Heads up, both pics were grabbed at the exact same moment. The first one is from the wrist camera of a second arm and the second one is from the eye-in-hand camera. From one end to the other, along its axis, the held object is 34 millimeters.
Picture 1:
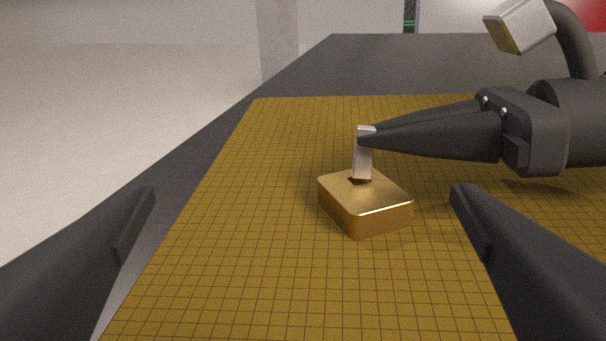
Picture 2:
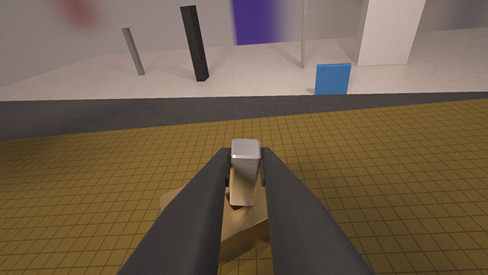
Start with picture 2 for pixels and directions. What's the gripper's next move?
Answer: Tilt the held object's top 8.4 degrees left and 7.3 degrees away from the camera, pivoting on its tip. Twist it 26.1 degrees counterclockwise, as seen from its top. Move the held object 1 mm left and 1 mm away from the camera. Then guide it straight in.
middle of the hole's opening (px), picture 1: (359, 179)
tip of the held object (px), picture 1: (360, 176)
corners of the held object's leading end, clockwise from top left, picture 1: (352, 174), (367, 175), (368, 180), (353, 178)
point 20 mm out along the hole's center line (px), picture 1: (359, 152)
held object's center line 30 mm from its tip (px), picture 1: (365, 132)
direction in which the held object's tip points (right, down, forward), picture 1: [-0.07, 0.95, 0.29]
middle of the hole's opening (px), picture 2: (239, 197)
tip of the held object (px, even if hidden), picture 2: (241, 196)
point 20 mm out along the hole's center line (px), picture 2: (234, 168)
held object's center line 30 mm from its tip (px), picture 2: (245, 153)
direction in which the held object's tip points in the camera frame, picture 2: [-0.06, 0.77, 0.64]
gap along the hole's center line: 1 mm
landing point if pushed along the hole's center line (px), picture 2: (242, 198)
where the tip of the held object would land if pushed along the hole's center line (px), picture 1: (360, 178)
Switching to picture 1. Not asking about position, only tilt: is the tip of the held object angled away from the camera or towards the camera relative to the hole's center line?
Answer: towards
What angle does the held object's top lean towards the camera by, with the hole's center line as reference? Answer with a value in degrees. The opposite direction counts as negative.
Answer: -9.7
